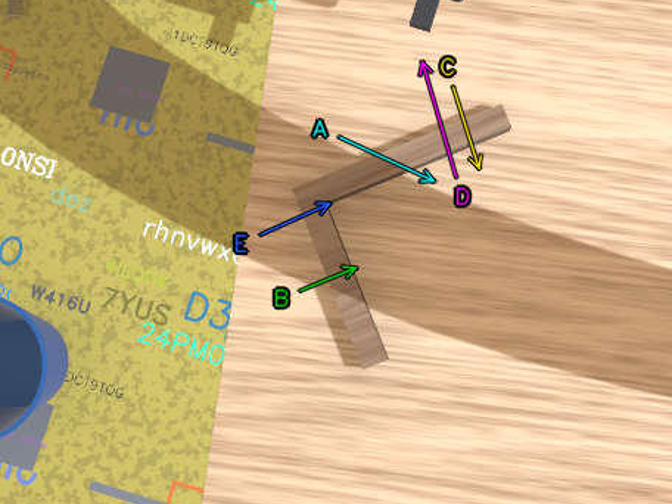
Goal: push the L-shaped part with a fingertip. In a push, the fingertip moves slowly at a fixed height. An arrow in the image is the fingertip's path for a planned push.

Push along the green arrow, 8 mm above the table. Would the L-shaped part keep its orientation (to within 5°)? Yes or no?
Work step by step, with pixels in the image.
The push goes from (300, 290) to (355, 267).
In the image, it goes mostly right.
The center of mass is at (378, 212).
The push's line passes below the center of mass.
Pushing right, below the center of mass, turns it counterclockwise.
Answer: No
